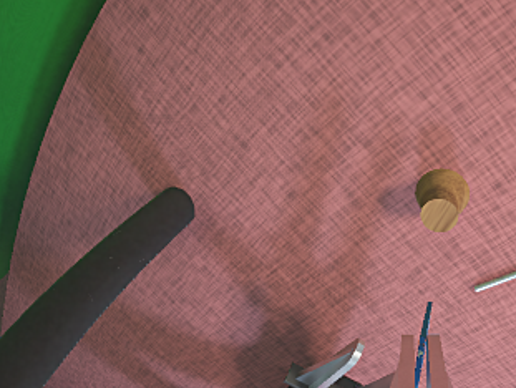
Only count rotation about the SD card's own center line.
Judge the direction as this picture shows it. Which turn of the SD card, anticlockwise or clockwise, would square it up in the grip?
anticlockwise

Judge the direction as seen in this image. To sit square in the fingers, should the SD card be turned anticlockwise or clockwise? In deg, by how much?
7.0° anticlockwise

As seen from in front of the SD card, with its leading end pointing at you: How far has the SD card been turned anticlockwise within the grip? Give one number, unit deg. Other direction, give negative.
7.0

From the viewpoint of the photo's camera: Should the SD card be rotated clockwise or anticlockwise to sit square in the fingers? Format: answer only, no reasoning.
anticlockwise
